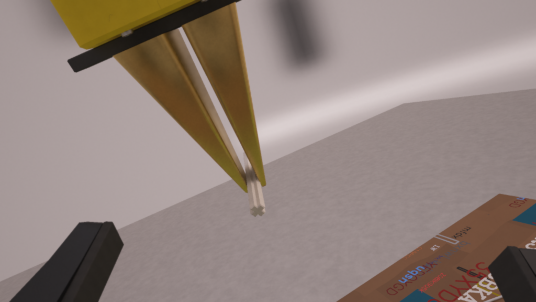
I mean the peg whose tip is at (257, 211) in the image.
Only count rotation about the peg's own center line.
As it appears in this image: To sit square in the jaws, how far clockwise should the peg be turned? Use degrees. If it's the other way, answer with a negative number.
26
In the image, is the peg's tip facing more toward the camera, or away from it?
toward
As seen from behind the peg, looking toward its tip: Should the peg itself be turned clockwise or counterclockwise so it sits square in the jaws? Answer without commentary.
counterclockwise
